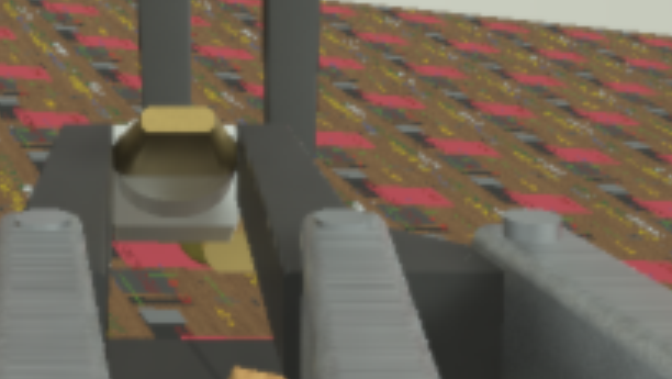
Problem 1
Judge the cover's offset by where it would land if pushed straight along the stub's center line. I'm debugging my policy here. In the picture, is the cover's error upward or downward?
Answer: Upward
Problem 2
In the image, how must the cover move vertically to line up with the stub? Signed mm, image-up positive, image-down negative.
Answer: -7.8 mm
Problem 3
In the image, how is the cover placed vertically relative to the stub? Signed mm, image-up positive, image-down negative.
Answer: +7.8 mm
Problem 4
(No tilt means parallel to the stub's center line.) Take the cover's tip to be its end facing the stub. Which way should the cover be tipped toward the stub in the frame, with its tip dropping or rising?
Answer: rising
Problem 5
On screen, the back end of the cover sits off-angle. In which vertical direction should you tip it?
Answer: Down
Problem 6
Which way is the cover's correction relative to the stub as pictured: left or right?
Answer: Right
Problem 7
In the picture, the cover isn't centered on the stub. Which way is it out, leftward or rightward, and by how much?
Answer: Leftward, 8.7 mm
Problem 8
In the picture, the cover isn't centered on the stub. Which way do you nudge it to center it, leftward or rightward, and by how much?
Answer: Rightward, 8.7 mm
